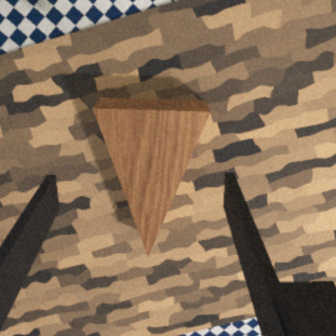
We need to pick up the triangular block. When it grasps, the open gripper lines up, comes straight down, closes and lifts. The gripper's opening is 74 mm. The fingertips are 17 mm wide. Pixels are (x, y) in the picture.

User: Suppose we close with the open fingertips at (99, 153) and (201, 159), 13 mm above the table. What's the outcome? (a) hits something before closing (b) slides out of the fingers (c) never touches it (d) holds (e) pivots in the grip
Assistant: d
